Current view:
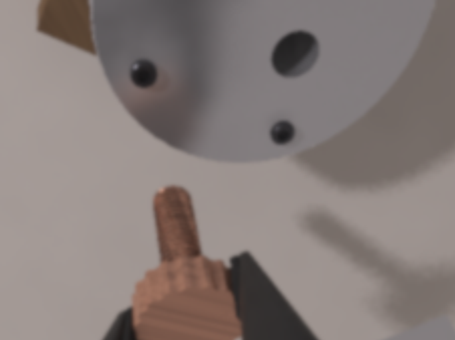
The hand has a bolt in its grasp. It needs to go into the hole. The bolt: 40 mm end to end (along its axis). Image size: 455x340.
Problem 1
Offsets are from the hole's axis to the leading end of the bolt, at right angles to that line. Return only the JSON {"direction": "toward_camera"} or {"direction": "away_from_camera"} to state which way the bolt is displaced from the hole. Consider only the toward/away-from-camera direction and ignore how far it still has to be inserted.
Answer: {"direction": "away_from_camera"}
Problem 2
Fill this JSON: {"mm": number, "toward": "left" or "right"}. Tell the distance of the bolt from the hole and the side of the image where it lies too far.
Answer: {"mm": 36.1, "toward": "left"}
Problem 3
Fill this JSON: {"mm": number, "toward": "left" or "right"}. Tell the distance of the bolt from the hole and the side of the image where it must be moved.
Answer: {"mm": 36.1, "toward": "right"}
